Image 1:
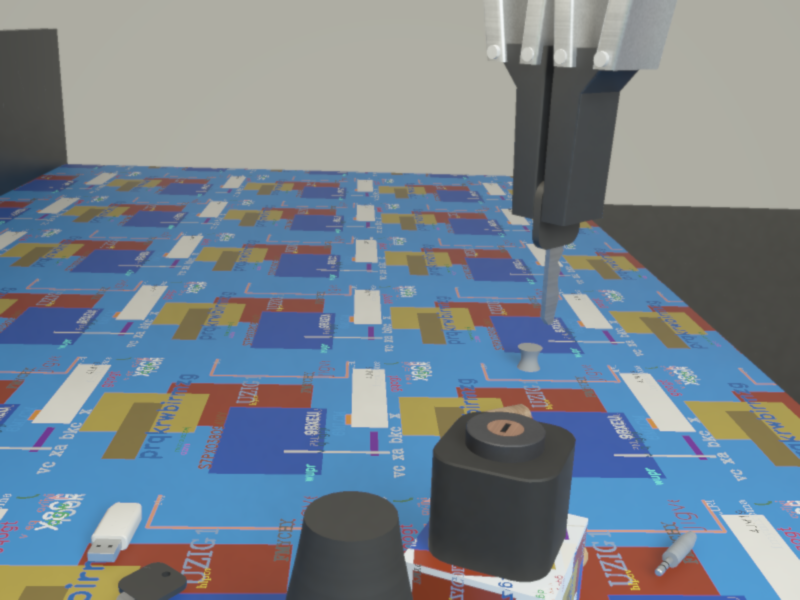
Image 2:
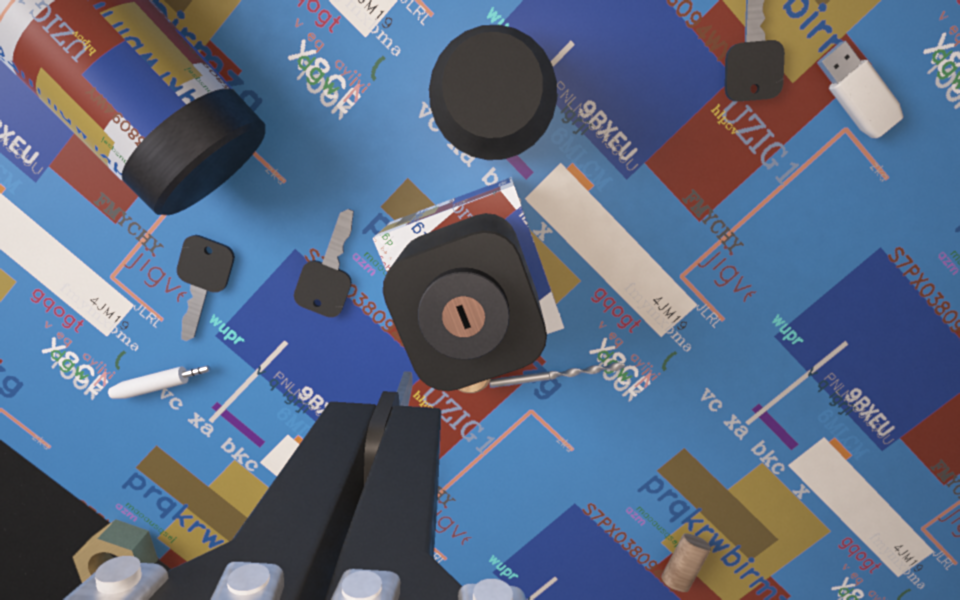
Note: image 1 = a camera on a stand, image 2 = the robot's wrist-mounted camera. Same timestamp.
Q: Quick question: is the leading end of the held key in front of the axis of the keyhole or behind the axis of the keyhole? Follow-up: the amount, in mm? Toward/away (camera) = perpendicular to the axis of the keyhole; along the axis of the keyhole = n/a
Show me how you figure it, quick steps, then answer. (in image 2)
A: Image 2: leading end at [408, 381], keyhole at [463, 317]
Image 1: leading end at [548, 323], keyhole at [505, 427]
Let g be the gap along the axis, d the offset away from image 2's camera, and s the offset to the right in image 2
s ≈ -11.0 mm
In image 2 it looks 19.2 mm out along the axis: 0.3 g + 0.95 d + 0.08 s = 19.2
In image 1 it looks 38.8 mm out along the axis: 0.9 g + 0.28 d + 0.32 s = 38.8
Solving: g = 44.9 mm, d = 7.0 mm
Final answer: Behind, 7.0 mm
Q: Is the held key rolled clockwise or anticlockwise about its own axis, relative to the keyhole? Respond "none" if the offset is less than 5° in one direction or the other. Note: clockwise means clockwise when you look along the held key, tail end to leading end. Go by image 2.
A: Clockwise
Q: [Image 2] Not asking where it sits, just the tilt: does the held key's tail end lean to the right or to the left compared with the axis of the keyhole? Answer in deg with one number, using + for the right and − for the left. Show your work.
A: Leading end at [408, 381]
10 mm back along its center line: [403, 397]
If it were straight, that would be at [403, 397]
The difference has a component of 0.1 px to the right
At about 4.01 px/mm, that's 0.1 / 4.01 = 0.0 mm
Its tail end leans asin(0.0 / 10) = 0° that way
Final answer: 0
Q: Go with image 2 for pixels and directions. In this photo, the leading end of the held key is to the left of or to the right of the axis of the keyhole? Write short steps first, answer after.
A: Leading end at [408, 381], keyhole at [463, 317]
Gap along the axis ≈ 44.7 mm
Pushed straight in, it lands at [426, 328]
Its miss has a component of 33.1 px to the left
Scale that way ≈ 3.01 px/mm
Offset = 33.1 / 3.01 = 11.0 mm
Final answer: Left
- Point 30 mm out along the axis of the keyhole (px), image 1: [511, 355]
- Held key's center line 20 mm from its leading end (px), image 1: [553, 270]
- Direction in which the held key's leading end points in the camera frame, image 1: [-0.03, 0.95, 0.30]
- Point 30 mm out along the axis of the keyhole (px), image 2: [458, 348]
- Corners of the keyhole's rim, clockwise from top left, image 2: [455, 306], [462, 304], [471, 327], [464, 329]
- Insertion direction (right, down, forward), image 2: [0.02, -0.27, 0.96]
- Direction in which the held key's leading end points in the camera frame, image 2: [0.02, -0.27, 0.96]
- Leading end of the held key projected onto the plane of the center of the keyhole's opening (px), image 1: [538, 435]
